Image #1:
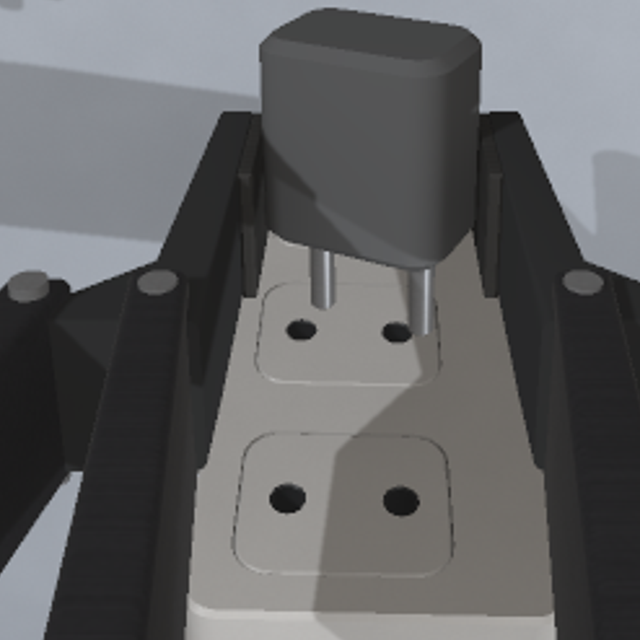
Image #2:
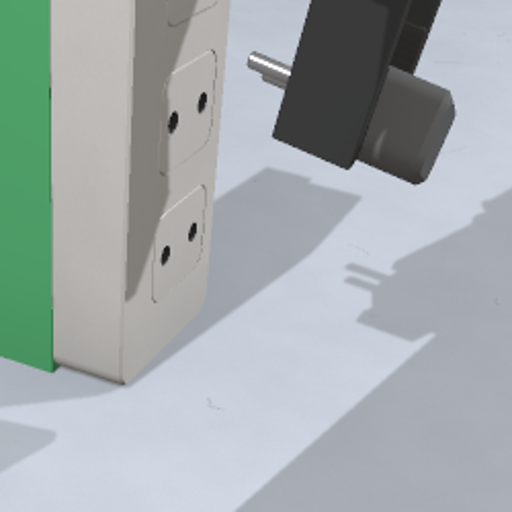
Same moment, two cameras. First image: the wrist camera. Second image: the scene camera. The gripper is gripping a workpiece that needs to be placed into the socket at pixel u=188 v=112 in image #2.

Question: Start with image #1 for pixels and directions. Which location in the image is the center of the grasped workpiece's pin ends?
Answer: x=370, y=317

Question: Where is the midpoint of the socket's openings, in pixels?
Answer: x=349, y=331

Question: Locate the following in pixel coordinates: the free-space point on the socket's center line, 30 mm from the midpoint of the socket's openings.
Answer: x=352, y=210

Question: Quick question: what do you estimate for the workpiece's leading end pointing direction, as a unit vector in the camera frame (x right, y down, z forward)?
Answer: [0.00, 0.94, 0.35]

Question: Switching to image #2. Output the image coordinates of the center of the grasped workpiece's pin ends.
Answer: x=257, y=65

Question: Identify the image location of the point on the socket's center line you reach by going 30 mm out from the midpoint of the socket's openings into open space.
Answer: x=286, y=137

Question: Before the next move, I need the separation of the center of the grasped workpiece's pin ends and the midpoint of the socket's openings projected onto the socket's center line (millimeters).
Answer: 20.7 mm

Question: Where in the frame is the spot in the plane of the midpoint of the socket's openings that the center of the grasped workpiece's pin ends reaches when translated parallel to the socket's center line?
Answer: x=186, y=49

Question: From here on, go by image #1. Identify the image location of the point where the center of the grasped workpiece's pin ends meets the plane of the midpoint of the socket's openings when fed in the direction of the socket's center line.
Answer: x=367, y=401

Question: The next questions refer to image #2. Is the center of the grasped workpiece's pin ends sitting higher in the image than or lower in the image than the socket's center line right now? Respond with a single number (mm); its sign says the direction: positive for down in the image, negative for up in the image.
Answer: -15.9

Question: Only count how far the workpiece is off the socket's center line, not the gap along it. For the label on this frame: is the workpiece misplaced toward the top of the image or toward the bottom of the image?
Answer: Top

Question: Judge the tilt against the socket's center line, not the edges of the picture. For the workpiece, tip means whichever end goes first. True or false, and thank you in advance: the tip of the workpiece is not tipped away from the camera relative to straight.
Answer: True

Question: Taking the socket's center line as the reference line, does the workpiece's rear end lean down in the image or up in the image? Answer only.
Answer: down

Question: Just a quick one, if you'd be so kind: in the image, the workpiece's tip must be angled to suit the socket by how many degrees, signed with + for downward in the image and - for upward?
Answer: +9°

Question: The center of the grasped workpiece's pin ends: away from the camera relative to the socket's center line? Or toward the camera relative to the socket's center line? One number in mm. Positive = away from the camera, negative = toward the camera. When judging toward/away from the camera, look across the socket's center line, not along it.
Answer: -9.7

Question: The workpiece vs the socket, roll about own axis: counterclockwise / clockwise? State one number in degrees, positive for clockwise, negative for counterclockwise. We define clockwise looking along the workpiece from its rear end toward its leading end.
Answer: 26

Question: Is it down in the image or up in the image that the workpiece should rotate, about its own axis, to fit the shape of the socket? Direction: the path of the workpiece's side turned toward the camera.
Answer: down

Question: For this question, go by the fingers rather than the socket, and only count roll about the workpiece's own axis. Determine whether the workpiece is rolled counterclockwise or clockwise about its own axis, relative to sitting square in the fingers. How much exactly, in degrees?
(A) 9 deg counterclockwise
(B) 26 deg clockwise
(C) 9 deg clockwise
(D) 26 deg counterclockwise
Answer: B
